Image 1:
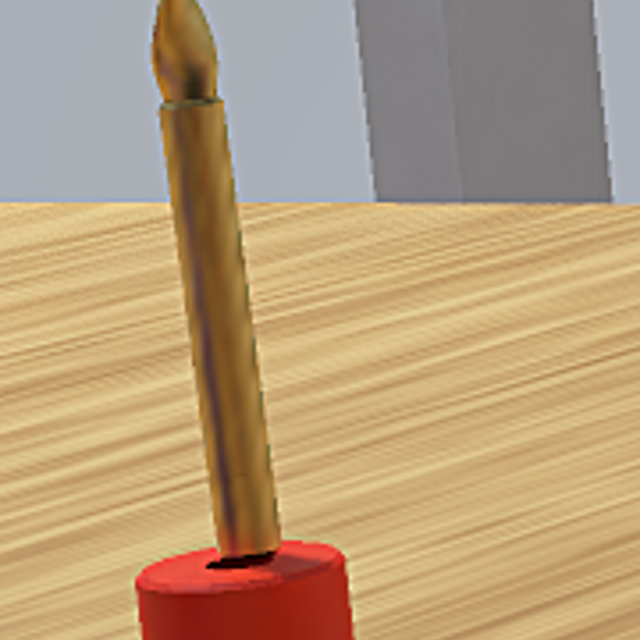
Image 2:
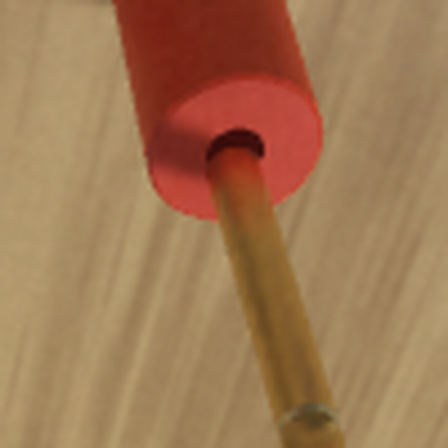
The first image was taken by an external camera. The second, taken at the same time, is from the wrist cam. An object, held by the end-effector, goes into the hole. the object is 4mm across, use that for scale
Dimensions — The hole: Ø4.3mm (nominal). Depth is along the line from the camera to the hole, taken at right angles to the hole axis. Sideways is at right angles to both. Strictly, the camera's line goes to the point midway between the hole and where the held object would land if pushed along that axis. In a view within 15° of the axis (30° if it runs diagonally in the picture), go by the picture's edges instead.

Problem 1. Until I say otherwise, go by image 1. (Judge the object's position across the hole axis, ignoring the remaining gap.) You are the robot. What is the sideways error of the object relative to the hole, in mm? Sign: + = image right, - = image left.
+0.7 mm
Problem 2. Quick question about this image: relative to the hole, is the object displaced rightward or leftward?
It's displaced rightward.
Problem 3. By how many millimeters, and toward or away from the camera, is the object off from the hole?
0.7 mm away from the camera.
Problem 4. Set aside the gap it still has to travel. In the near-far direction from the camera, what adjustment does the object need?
Move it nearer the camera.
